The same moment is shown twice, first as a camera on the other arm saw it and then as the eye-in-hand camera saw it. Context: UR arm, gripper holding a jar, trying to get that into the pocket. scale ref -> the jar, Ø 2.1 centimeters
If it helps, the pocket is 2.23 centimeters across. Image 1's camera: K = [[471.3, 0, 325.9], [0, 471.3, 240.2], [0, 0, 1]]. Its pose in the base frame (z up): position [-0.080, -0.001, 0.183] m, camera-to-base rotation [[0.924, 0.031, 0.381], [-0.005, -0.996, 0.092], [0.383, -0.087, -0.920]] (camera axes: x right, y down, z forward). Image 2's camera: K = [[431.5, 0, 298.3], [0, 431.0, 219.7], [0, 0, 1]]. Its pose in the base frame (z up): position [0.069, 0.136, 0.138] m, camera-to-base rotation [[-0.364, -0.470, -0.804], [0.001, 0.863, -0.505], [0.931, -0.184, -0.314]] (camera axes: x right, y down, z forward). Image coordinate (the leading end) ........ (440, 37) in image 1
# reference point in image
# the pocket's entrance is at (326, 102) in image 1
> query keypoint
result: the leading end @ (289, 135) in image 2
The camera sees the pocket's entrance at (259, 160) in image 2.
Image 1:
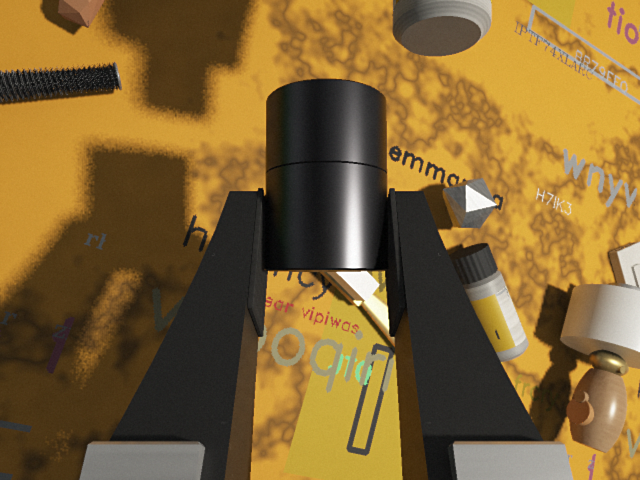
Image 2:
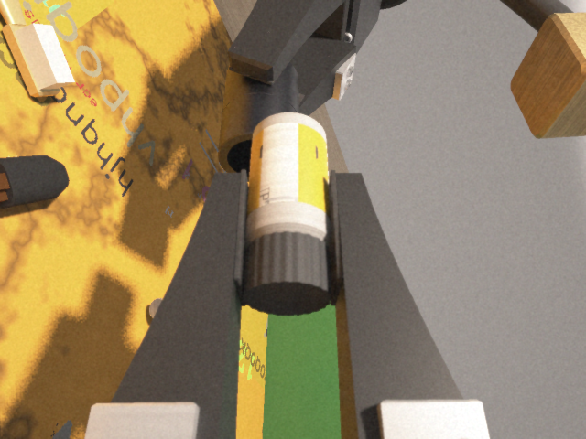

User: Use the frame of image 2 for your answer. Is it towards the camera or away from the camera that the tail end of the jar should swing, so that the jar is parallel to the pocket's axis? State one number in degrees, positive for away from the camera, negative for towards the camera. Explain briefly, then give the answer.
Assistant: If it were straight, the jar would be seen about 48° from end-on
It's seen about 46° from end-on
Its tail end leans 48 - 46 = 2° towards the camera, so its leading end points away from the camera
Answer: +2
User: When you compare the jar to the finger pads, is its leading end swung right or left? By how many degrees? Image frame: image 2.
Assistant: 1 degree right
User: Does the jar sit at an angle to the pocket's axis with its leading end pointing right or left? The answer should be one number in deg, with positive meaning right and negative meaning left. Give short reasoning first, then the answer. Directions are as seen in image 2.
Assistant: Leading end at (289, 135)
50 mm back along its center line: (287, 297)
If it were straight, that would be at (289, 300)
The difference has a component of 2.8 px left
At about 4.39 px/mm, that's 2.8 / 4.39 = 0.6 mm
Its tail end leans asin(0.6 / 50) = 1° that way, so its leading end points right
Answer: +1
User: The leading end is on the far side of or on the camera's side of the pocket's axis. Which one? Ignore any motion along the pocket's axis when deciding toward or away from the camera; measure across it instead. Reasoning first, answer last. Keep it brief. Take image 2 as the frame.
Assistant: Image 2: leading end at (289, 135), pocket at (259, 160)
Image 1: leading end at (440, 37), pocket at (326, 102)
Let g be the gap along the axis, d the offset away from image 2's camera, and s the offset to the right in image 2
s ≈ 9.4 mm
In image 2 it looks -7.7 mm out along the axis: 0.78 g + 0.62 d - 0.02 s = -7.7
In image 1 it looks 25.0 mm across the axis (right is positive): -1.0 d - 0.05 s = 25.0
Solving: g = 10.6 mm, d = -25.5 mm
Answer: Camera's side
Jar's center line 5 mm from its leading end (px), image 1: (440, 16)
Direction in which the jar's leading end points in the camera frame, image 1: [-0.04, 1.00, -0.09]
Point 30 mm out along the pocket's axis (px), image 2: (255, 235)
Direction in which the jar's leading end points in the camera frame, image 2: [0.00, -0.84, 0.54]
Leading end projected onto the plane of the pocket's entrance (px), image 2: (289, 108)
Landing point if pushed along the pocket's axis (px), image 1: (441, 84)
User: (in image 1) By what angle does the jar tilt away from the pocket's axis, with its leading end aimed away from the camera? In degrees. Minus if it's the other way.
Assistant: -1
